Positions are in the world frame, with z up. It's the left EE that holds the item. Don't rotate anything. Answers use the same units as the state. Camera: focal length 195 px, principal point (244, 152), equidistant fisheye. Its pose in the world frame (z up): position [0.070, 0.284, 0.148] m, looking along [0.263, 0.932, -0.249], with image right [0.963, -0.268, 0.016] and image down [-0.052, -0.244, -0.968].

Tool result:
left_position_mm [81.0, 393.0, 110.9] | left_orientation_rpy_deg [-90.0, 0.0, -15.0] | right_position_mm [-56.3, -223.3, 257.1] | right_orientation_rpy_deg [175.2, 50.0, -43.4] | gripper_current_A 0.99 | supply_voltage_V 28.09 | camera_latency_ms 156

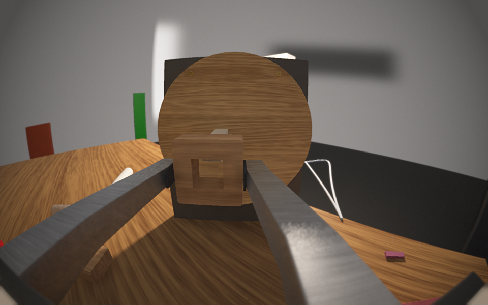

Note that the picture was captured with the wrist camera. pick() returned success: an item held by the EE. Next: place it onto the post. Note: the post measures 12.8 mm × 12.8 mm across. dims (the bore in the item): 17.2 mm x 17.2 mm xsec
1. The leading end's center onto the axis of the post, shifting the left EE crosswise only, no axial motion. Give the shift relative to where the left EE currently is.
[-2.0, 0.5, 5.4]
